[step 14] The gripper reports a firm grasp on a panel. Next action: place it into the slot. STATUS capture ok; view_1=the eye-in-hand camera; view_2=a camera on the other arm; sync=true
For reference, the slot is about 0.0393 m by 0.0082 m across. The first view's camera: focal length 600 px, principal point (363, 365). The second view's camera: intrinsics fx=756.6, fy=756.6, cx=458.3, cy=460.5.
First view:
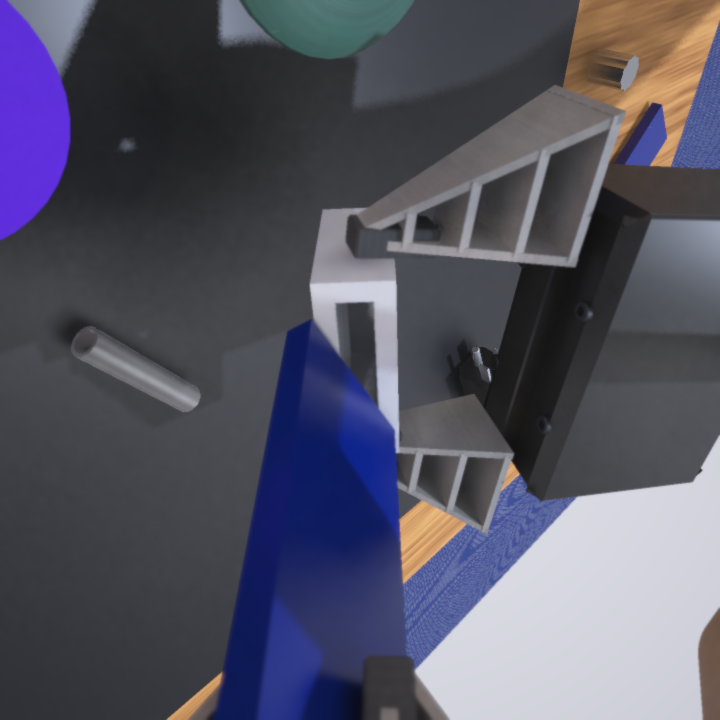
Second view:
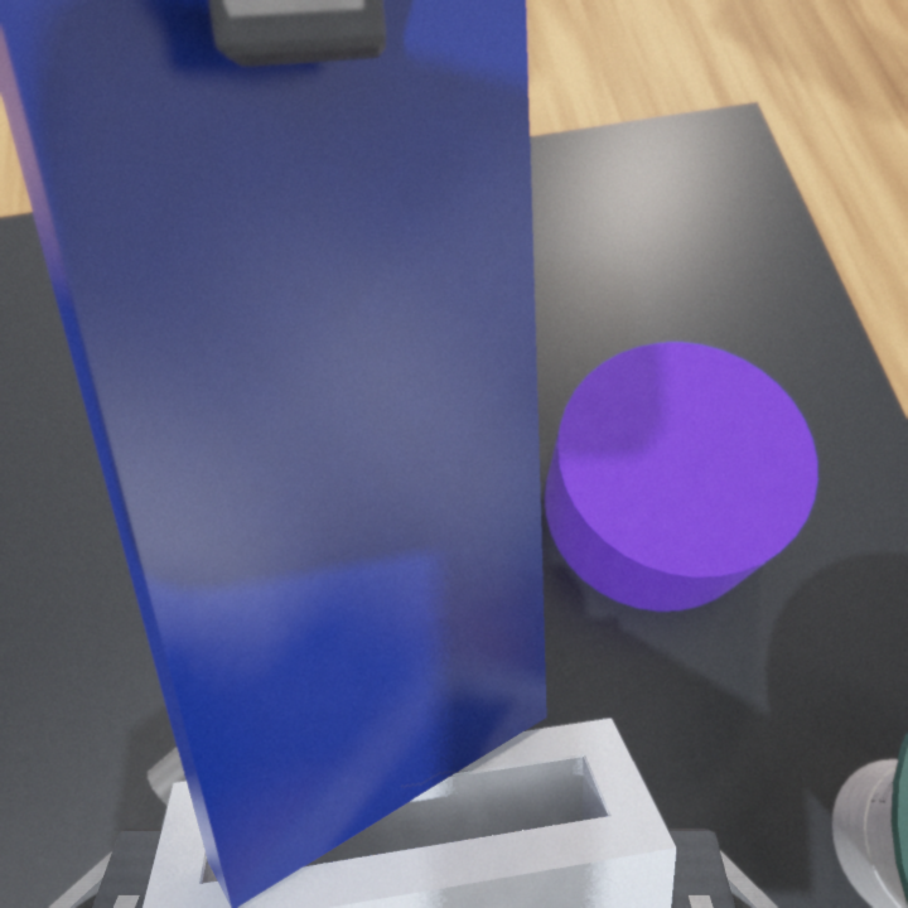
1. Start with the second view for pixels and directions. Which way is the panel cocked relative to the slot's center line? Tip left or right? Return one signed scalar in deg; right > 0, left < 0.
1
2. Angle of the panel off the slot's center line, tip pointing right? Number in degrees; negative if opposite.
1
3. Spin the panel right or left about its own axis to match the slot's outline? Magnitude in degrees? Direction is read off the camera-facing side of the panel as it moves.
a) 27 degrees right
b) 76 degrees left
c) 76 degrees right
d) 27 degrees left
d
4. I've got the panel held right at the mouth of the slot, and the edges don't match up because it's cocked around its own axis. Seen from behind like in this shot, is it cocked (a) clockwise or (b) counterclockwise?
b
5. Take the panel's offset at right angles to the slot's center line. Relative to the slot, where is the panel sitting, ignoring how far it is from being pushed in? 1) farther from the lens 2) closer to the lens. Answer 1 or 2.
1
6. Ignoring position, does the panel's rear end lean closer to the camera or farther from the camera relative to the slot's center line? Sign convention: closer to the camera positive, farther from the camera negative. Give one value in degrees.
0
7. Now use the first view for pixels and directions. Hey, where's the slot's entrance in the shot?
(359, 376)
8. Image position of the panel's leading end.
(344, 383)
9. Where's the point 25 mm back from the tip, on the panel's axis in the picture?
(340, 461)
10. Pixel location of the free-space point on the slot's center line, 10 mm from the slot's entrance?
(358, 404)
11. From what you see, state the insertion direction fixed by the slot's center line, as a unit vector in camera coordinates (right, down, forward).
[0.01, -0.58, 0.81]
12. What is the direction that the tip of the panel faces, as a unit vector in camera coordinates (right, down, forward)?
[0.00, -0.60, 0.80]
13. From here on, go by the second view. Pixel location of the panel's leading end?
(393, 784)
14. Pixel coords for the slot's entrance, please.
(408, 813)
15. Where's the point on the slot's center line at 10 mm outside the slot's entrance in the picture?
(401, 735)
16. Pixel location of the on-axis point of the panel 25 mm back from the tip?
(366, 579)
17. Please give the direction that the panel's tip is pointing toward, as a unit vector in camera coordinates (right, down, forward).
[0.07, 0.92, 0.38]
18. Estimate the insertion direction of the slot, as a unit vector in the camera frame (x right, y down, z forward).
[0.04, 0.93, 0.38]
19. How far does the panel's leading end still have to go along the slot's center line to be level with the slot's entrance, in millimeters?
1 mm
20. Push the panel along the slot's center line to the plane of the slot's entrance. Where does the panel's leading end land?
(393, 788)
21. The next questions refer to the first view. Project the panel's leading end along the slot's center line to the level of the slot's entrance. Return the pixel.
(344, 381)
